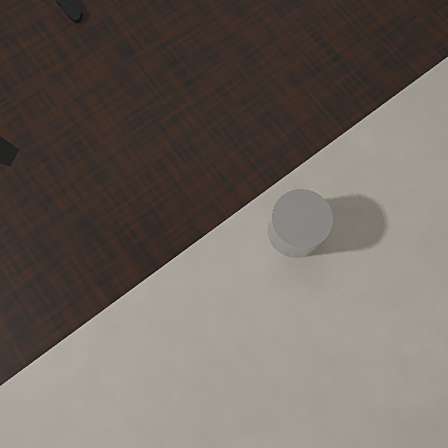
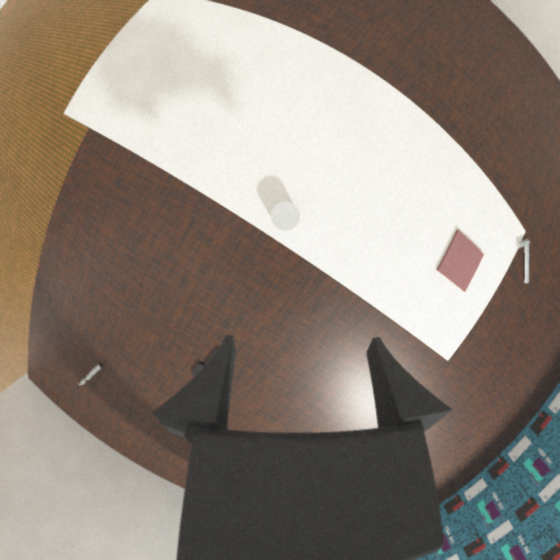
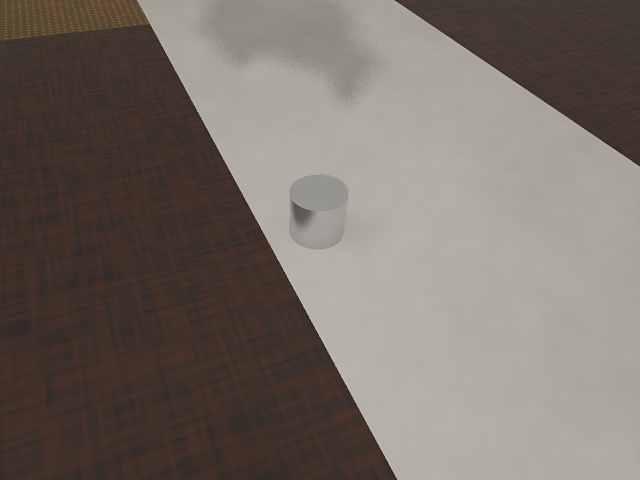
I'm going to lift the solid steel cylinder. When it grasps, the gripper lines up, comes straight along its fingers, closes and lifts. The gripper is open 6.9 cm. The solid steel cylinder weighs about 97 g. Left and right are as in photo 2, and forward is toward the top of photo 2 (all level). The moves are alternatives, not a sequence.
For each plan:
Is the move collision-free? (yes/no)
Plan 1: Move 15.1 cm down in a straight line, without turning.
no
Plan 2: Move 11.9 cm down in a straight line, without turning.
yes
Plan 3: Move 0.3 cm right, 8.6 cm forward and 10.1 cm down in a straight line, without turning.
yes
